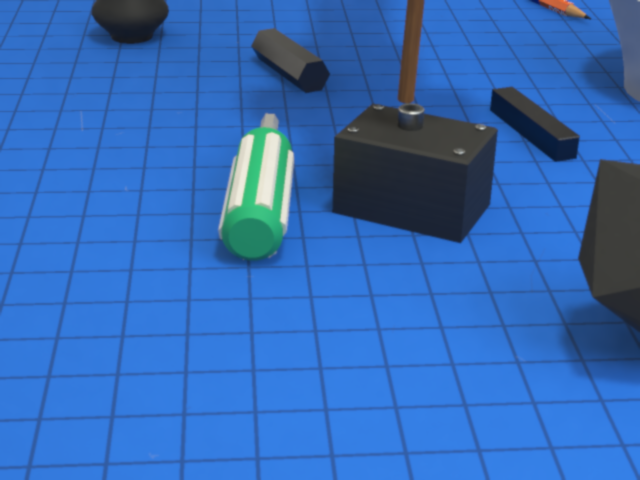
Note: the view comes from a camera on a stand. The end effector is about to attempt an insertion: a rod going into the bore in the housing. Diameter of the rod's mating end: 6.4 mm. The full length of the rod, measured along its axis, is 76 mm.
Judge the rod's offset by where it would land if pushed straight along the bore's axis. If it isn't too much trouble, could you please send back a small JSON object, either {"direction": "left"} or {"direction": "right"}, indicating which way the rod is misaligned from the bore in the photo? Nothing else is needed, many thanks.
{"direction": "left"}
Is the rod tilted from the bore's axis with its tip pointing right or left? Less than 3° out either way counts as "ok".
ok
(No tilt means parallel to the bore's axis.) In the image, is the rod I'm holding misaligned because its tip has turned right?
No
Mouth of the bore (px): (411,107)
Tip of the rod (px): (405,100)
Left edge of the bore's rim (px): (402,107)
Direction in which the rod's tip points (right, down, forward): [-0.06, 0.86, 0.50]
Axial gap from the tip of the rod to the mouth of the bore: 2.8 mm
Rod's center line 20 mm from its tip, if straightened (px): (408,52)
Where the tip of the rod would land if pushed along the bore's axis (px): (405,107)
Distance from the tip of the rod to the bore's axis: 2.5 mm
